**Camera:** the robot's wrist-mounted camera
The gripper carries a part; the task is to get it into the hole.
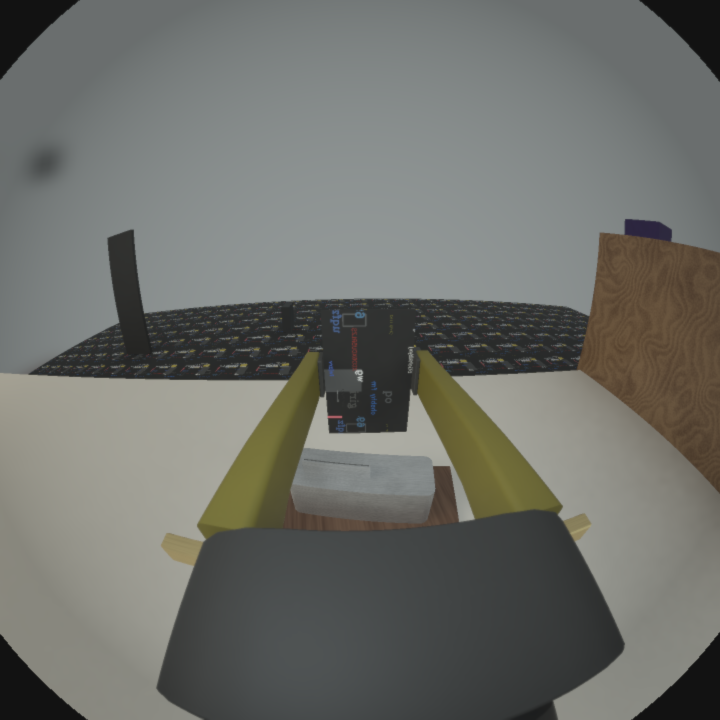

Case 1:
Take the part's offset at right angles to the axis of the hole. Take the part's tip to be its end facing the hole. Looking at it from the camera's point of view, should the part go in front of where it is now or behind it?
behind

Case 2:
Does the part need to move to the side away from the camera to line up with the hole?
Yes

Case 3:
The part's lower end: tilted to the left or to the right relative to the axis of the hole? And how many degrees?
0°

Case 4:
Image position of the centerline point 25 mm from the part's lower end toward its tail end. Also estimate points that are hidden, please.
(368, 402)

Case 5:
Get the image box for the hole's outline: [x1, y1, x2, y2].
[304, 458, 367, 466]

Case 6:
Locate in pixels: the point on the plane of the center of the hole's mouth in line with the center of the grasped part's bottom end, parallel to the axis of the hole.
(367, 474)

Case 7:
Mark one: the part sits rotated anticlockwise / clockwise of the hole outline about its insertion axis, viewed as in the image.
anticlockwise

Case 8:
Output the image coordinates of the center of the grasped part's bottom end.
(368, 432)

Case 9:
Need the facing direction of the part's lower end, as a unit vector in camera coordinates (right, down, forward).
[0.01, 0.92, 0.39]

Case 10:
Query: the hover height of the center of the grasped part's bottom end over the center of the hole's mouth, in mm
43.0
